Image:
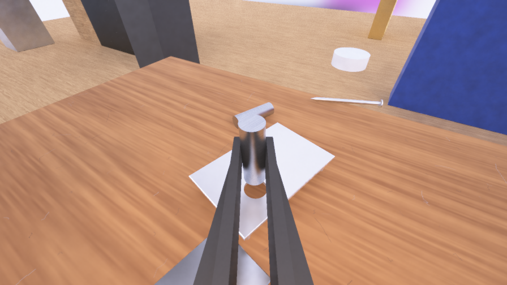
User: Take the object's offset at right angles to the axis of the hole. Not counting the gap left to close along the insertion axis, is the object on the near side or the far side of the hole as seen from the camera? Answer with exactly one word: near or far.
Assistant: far
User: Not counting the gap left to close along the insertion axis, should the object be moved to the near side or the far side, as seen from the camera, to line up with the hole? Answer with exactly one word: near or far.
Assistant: near
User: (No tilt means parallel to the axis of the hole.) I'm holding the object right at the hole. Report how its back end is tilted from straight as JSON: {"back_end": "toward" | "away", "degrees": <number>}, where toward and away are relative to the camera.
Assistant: {"back_end": "toward", "degrees": 2.2}
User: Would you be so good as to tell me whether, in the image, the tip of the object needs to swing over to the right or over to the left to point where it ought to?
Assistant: It needs to swing 1.9° over to the left.
